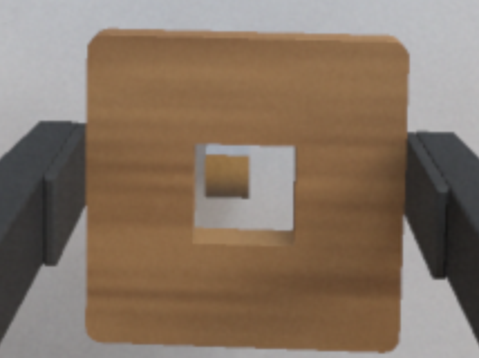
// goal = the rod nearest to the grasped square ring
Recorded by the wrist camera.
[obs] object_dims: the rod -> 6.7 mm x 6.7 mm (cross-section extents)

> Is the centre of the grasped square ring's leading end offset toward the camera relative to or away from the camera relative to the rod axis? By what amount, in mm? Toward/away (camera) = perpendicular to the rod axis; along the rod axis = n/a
toward, 2.3 mm
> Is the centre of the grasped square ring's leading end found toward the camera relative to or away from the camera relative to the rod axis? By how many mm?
toward, 2.3 mm
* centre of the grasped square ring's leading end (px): (244, 181)
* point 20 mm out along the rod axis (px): (221, 250)
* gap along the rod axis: 6.1 mm
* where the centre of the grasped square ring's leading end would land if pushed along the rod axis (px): (245, 162)
